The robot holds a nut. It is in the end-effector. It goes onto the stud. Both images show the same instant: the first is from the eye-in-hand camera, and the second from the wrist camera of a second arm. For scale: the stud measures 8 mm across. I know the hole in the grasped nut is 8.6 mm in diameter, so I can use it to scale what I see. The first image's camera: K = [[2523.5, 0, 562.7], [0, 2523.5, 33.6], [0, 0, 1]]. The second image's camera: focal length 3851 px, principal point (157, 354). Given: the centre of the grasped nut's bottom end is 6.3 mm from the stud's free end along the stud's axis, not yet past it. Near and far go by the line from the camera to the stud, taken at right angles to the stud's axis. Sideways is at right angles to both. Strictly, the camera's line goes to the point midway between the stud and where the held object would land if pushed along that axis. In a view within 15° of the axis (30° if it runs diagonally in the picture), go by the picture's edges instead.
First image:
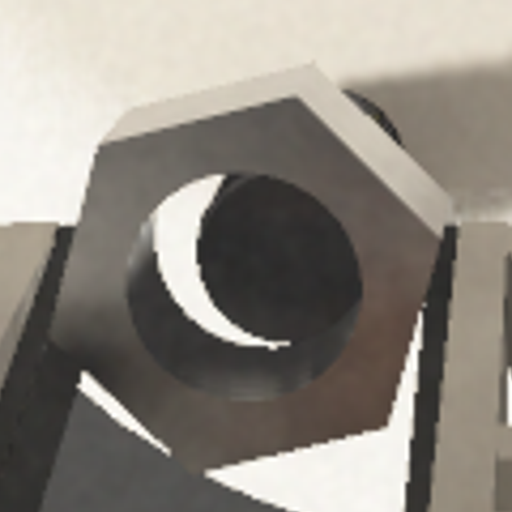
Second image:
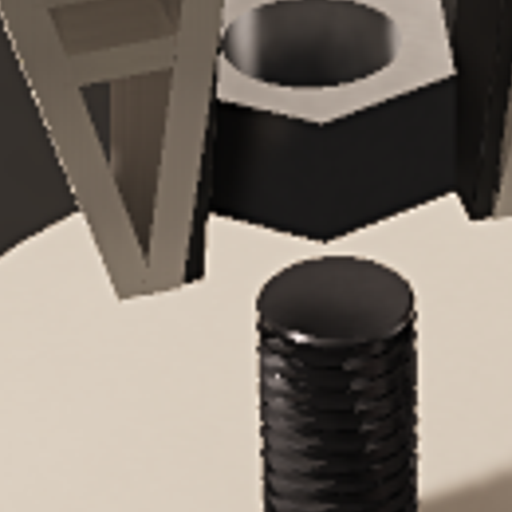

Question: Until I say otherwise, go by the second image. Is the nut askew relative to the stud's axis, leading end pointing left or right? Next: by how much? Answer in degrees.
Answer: 0°
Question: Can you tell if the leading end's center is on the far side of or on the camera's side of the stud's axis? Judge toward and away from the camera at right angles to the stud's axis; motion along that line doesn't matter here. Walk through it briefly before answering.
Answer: The second image: leading end at (314, 163), stud at (336, 296)
The first image: leading end at (265, 240), stud at (287, 256)
Let g be the gap along the axis, d the offset away from the second image's camera, and s the offset to the right in the second image
s ≈ -0.9 mm
In the second image it looks 6.4 mm out along the axis: 0.83 g + 0.56 d = 6.4
In the first image it looks -0.2 mm out along the axis: 0.28 g - 0.96 d - 0.06 s = -0.2
Solving: g = 6.3 mm, d = 2.1 mm
Answer: far side
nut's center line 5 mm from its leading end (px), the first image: (250, 274)
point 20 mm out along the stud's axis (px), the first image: (224, 409)
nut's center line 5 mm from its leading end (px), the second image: (312, 74)
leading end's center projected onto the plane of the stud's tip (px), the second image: (317, 272)
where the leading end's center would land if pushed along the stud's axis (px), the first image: (283, 202)
